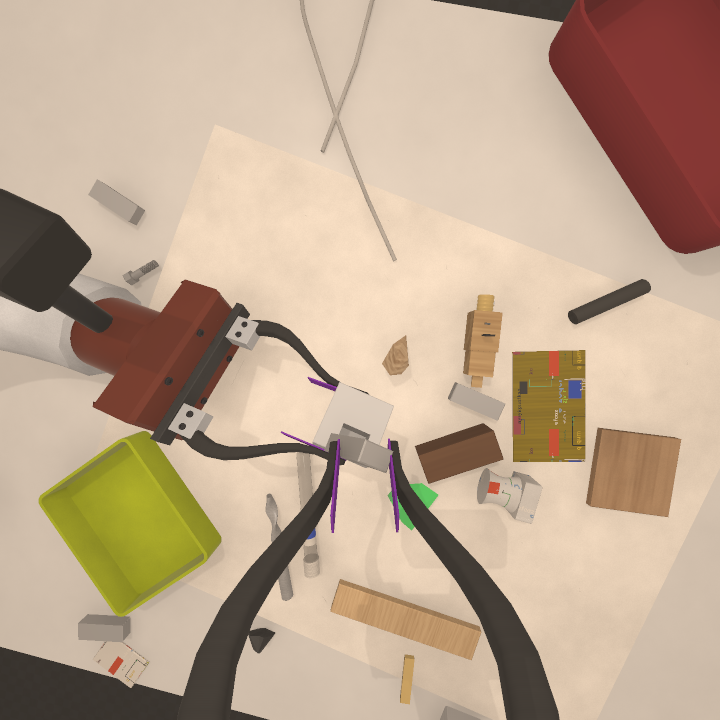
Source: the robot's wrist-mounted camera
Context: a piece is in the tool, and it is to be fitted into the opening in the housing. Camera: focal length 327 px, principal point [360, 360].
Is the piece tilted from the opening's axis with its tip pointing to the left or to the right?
Left
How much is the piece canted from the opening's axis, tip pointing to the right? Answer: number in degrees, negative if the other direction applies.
-18
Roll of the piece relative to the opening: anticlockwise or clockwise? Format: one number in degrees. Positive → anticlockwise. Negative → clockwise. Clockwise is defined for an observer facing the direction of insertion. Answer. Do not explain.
3
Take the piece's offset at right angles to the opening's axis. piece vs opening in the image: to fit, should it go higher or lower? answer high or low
high
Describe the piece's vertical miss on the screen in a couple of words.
Too far down
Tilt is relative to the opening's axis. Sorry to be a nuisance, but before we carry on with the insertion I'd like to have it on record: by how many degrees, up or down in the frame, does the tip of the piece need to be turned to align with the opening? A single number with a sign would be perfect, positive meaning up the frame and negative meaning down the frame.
-9°
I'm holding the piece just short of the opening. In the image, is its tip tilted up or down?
Up
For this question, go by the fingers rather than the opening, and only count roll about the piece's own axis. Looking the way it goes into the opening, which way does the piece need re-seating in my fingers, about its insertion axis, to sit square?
Counterclockwise
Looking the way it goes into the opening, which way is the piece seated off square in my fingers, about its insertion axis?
Clockwise
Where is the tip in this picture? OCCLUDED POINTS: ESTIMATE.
[339, 446]
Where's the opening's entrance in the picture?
[353, 438]
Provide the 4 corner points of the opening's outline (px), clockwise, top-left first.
[343, 422], [370, 434], [363, 453], [335, 441]
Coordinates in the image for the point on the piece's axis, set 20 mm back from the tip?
[356, 451]
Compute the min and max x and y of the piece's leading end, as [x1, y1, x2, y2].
[325, 434, 352, 458]
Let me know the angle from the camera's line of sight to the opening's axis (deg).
9
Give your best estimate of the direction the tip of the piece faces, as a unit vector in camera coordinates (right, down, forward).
[-0.44, 0.13, 0.89]
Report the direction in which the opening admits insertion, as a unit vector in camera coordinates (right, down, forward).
[-0.14, 0.32, 0.94]
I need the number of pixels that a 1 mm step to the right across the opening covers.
1.9
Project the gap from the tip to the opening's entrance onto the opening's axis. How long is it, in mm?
Can't tell exactly from nearly end-on: probably 0 to 10 mm. A side view would settle it.
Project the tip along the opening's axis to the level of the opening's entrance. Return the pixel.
[338, 447]
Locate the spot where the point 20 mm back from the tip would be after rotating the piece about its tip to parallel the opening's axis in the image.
[342, 443]
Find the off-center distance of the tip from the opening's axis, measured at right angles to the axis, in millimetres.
9
